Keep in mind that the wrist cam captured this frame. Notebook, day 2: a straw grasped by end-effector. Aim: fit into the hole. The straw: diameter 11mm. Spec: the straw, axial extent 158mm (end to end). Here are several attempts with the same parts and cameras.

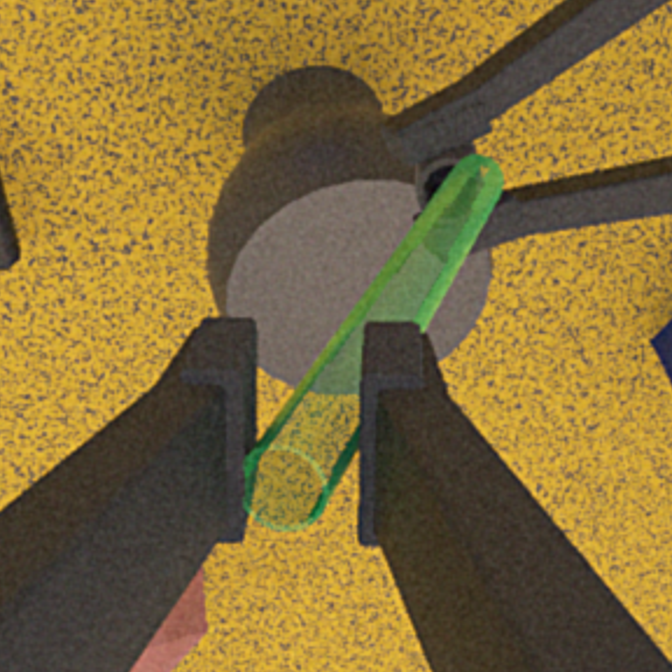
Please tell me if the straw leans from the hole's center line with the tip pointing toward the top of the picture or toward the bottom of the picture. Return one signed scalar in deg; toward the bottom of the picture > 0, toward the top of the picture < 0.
0

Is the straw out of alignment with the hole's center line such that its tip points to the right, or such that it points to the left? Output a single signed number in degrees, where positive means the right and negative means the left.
+11

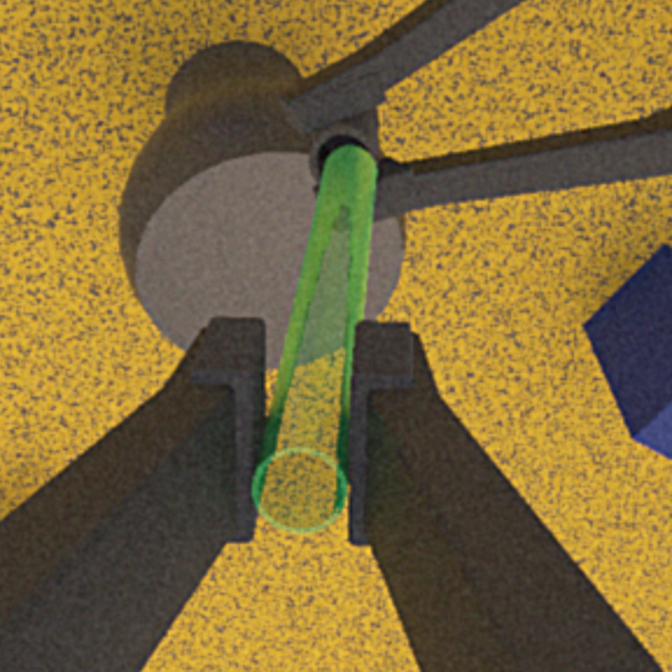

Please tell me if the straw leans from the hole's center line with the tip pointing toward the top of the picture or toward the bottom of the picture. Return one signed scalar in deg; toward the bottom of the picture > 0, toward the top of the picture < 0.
0

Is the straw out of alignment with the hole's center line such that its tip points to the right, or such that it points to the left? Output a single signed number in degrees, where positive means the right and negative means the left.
0

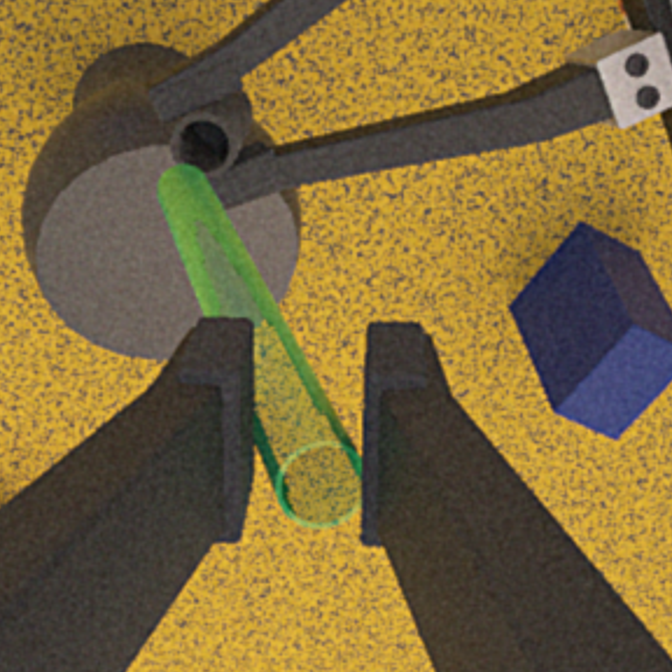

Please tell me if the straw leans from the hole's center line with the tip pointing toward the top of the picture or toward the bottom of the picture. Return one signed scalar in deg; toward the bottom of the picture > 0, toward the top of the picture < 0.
+1

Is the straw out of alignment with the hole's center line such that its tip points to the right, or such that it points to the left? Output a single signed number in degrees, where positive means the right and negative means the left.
-13

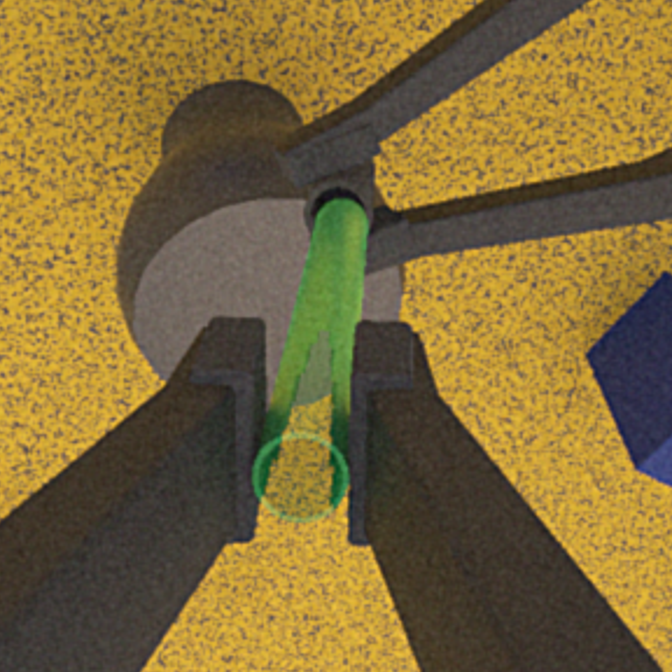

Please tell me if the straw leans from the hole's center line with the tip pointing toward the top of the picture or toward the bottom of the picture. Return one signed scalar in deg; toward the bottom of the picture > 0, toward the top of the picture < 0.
+4

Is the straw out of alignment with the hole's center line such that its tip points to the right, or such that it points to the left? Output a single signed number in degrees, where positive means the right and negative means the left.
0

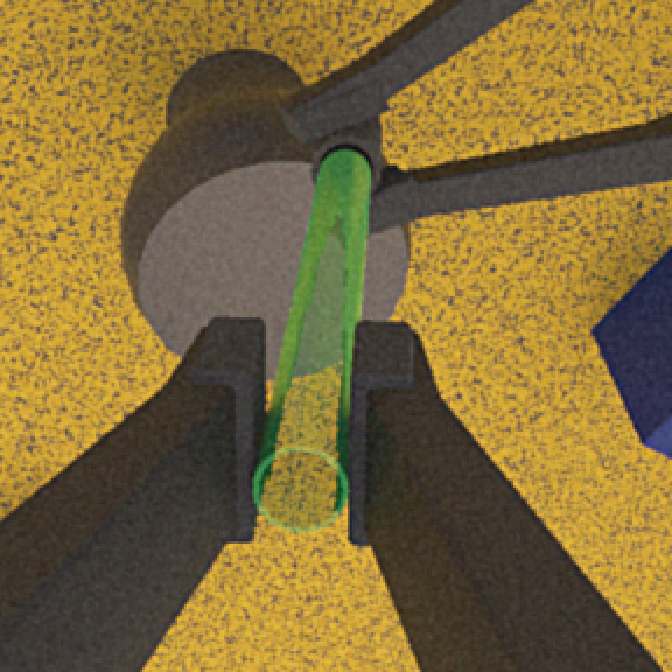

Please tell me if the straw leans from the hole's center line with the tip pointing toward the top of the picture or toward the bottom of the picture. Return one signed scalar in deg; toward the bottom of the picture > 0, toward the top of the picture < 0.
0

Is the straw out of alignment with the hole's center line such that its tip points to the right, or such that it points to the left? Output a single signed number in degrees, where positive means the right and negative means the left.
0
